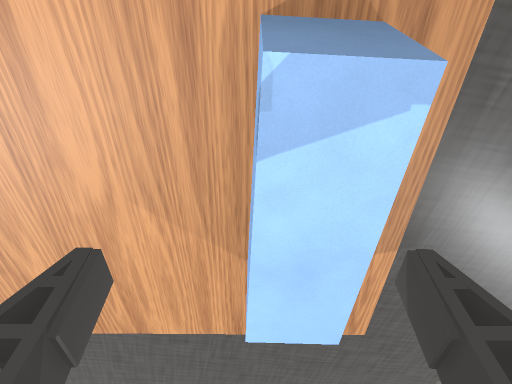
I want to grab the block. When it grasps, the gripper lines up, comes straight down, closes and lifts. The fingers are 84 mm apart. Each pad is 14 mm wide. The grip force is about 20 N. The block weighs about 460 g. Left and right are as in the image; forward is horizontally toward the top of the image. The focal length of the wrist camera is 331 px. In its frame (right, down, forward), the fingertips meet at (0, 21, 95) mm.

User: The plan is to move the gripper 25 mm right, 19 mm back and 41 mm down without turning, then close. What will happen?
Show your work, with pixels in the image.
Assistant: Open fingertips: (213, 218) and (413, 219)
Their height above the table: 55 mm
Way in: clear.
The fingers overlap it by 5 mm from their tips.
Width at the pads: 54 mm
Once gripped, the pads press on it head-on.
Weight: about 460 g
Center of mass: (305, 203), 12 mm horizontally from the middle of where it's gripped
The pads can hold that.
Answer: It's held firmly, and lifts cleanly.
